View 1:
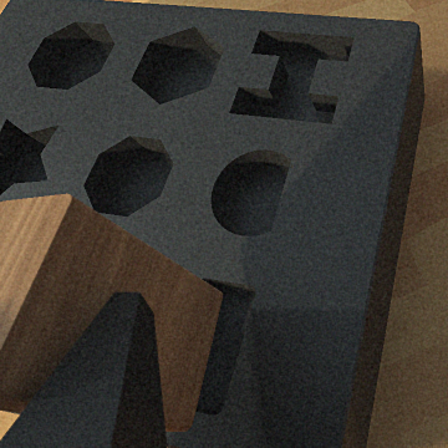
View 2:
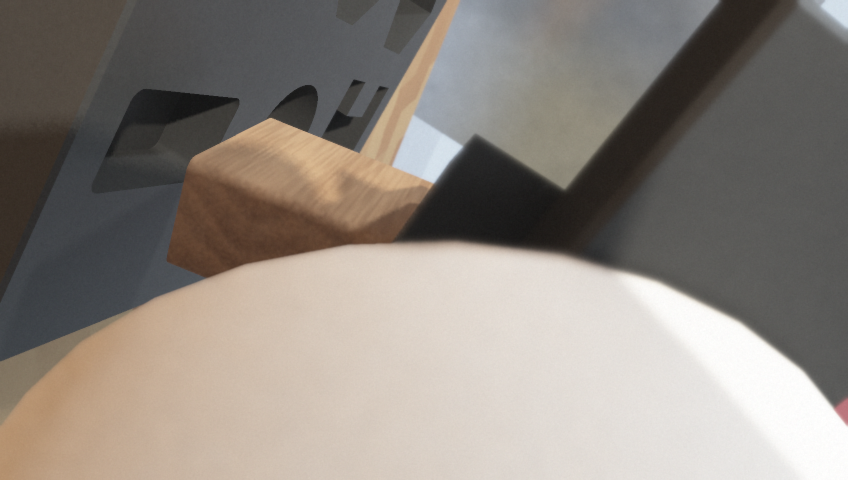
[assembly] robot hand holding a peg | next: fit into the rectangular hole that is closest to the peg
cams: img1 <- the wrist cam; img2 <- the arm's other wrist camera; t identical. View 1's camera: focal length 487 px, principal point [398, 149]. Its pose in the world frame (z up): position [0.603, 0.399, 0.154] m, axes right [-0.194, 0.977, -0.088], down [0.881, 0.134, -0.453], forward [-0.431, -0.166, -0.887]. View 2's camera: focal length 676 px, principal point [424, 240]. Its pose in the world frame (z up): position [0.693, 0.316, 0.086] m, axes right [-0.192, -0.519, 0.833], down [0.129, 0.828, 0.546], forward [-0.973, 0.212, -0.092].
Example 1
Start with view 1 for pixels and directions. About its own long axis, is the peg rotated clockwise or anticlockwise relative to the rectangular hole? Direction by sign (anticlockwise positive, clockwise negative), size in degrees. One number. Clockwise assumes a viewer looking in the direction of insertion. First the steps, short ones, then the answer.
Across its tip, its midline runs from [156, 431] to [194, 292]
Matched to the rectangular hole, that would run from [147, 430] to [203, 292]
So it's rolled about 9° anticlockwise
So: 9
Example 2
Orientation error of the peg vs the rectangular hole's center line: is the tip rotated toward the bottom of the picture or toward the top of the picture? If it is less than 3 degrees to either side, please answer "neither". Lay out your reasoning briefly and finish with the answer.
Tip at [177, 356]
30 mm back along its center line: [63, 312]
If it were straight, that would be at [79, 341]
The difference has a component of 26.3 px toward the top of the picture
At about 7.41 px/mm, that's 26.3 / 7.41 = 3.5 mm
Its back end leans asin(3.5 / 30) = 7° that way, so its tip points toward the bottom of the picture
So: down
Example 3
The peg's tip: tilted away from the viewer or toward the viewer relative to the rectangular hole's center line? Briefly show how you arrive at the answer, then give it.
If it were straight, the peg would be seen about 28° from end-on
It's seen about 38° from end-on
Its back end leans 38 - 28 = 10° away from the viewer, so its tip points toward the viewer
So: toward
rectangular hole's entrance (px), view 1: [208, 342]
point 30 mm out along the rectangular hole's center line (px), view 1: [134, 325]
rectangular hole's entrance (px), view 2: [174, 141]
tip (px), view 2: [224, 183]
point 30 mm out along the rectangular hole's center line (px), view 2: [344, 254]
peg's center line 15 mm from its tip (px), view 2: [325, 224]
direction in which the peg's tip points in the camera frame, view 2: [-0.93, -0.37, 0.02]
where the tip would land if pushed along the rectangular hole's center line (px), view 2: [159, 139]
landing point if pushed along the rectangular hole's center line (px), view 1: [201, 360]
